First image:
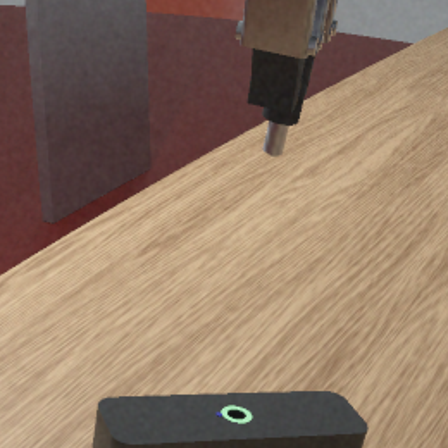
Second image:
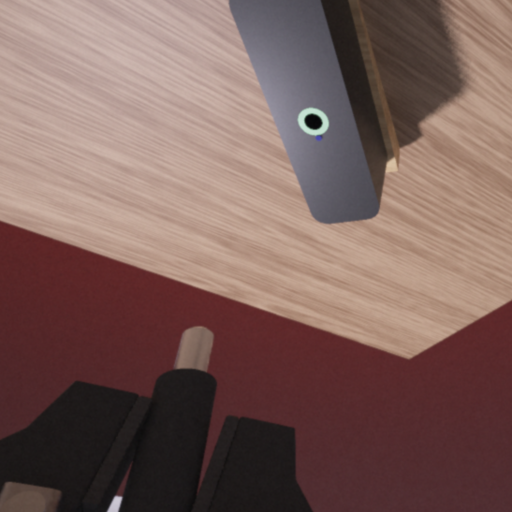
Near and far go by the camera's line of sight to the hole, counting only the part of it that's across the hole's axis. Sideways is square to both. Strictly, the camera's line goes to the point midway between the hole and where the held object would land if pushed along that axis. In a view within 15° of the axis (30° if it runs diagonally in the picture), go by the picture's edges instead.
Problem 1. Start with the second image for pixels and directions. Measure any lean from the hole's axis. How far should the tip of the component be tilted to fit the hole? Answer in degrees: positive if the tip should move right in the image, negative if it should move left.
+10°

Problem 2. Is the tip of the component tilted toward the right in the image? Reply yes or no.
no

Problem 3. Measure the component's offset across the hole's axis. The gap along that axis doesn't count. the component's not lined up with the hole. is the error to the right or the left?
to the left

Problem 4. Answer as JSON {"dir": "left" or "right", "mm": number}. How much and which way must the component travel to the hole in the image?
{"dir": "right", "mm": 3.5}

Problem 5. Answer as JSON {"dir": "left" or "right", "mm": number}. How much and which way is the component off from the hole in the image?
{"dir": "left", "mm": 3.5}

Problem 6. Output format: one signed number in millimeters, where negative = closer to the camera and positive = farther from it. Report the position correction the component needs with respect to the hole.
-6.5

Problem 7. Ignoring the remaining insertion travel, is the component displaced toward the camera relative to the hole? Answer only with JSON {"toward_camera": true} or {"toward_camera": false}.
{"toward_camera": false}
